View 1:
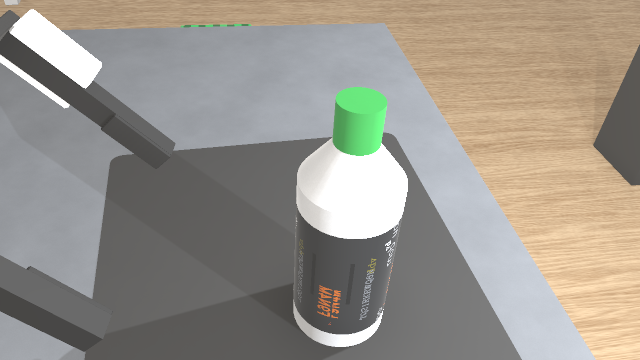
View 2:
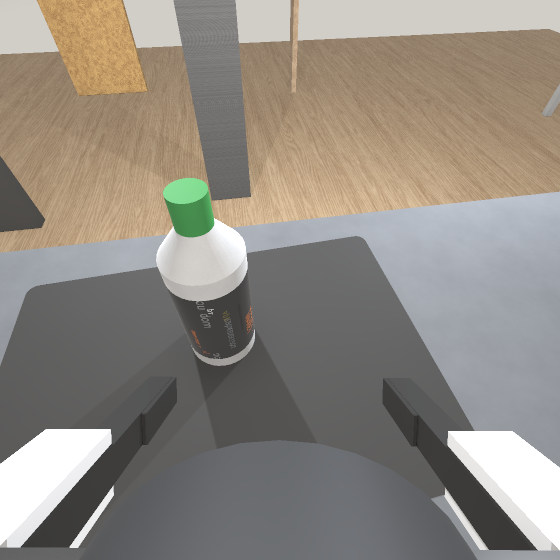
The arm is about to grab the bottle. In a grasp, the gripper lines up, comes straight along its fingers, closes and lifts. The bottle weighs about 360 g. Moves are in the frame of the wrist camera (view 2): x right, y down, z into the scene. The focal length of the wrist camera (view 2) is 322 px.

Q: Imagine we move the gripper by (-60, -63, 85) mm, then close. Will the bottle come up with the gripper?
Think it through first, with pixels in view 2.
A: Open fingertips: (135, 272) and (270, 272)
Their height above the table: 112 mm
Way in: clear.
The fingers overlap it by 30 mm from their tips.
Width at the pads: 66 mm
Once gripped, the pads press on it about 5° from head-on.
Weight: about 360 g
Center of mass: (212, 293)
The pads can hold that.
Answer: Yes.

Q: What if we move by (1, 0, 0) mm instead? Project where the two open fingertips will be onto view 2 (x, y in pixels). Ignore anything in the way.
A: (179, 389) and (385, 390)

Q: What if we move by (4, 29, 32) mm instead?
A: (200, 418) and (372, 419)

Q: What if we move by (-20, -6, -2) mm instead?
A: (135, 379) and (343, 380)

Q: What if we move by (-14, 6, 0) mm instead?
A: (150, 401) and (355, 402)

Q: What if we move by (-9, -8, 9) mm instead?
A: (165, 368) and (360, 369)

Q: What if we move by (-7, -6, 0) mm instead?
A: (164, 377) and (369, 378)

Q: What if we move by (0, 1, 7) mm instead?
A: (181, 387) and (378, 388)

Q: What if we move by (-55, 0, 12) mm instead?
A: (84, 381) and (276, 382)
